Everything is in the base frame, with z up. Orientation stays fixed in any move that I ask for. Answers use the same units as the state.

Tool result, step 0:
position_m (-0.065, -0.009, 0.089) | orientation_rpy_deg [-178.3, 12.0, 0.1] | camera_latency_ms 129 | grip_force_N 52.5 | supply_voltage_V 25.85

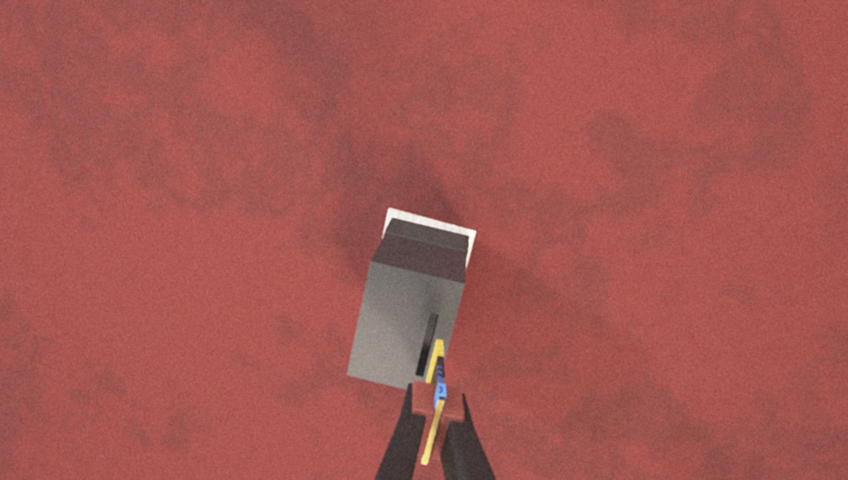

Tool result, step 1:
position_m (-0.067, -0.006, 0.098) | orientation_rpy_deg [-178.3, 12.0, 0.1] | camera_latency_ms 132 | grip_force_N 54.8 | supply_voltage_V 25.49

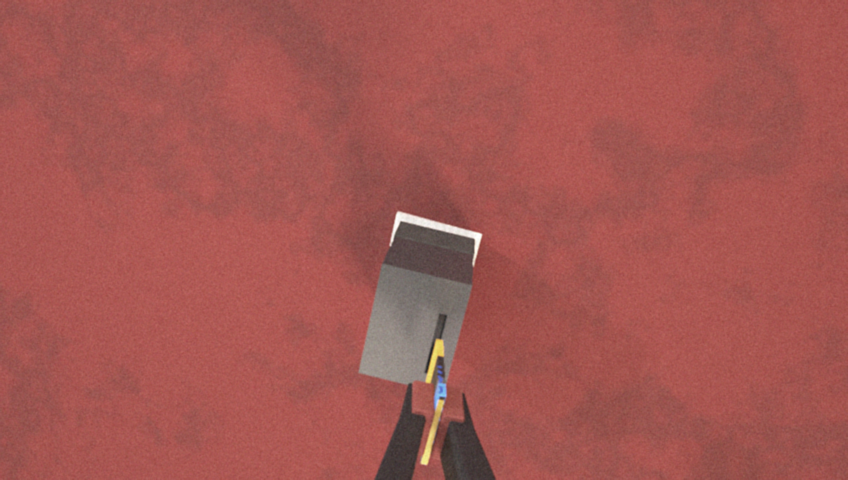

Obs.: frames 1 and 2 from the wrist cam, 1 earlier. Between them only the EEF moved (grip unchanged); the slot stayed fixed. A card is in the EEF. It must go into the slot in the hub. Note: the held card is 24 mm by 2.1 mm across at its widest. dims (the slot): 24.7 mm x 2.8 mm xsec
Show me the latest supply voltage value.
25.49 V
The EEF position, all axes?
(-0.067, -0.006, 0.098)
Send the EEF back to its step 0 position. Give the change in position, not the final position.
(0.002, -0.003, -0.009)
